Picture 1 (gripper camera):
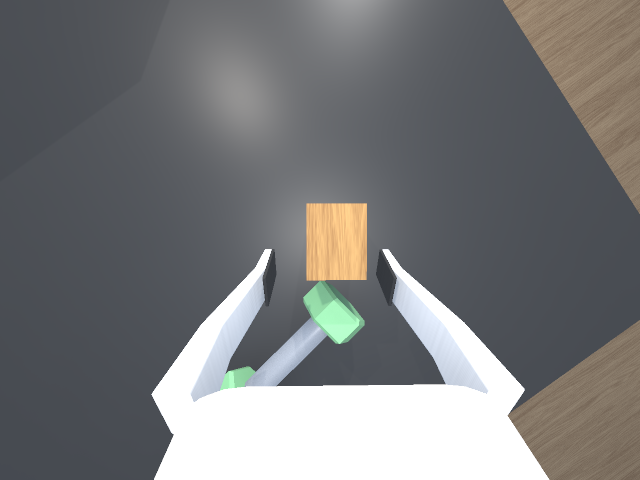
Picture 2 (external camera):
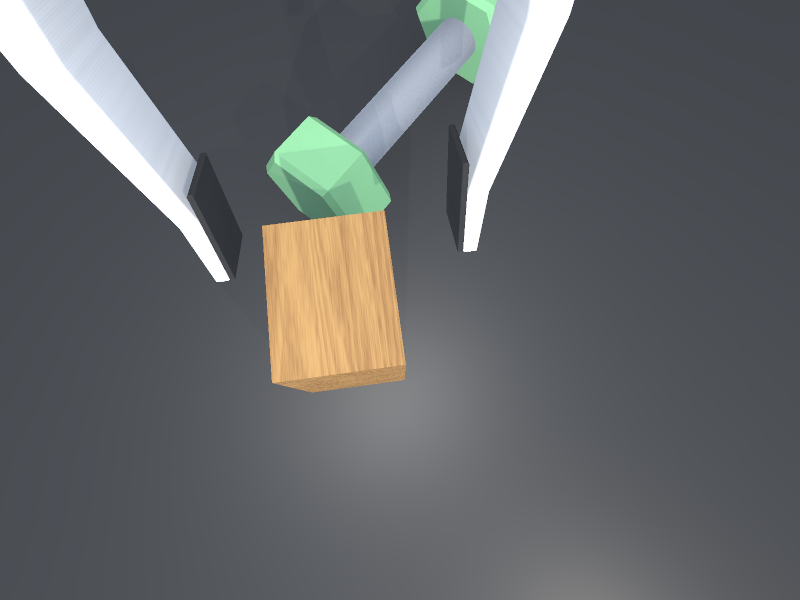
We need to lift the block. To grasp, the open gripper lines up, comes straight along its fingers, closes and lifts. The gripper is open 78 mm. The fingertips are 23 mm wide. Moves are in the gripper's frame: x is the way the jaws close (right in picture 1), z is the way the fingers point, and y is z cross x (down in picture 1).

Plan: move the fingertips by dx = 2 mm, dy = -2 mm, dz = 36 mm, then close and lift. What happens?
It's held firmly, and lifts cleanly.

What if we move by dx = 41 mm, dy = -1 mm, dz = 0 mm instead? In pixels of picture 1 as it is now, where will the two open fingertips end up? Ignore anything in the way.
[329, 260] and [430, 260]

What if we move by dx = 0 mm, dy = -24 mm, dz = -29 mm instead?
[265, 254] and [393, 254]
